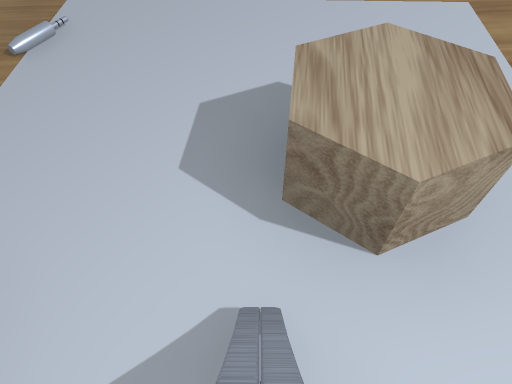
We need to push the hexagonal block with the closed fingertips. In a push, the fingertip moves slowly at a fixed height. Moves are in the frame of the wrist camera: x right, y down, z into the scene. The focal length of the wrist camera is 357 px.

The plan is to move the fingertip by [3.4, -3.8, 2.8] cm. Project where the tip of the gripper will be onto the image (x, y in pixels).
[341, 196]

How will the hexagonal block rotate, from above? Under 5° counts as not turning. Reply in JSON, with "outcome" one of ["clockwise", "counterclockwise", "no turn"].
{"outcome": "no turn"}
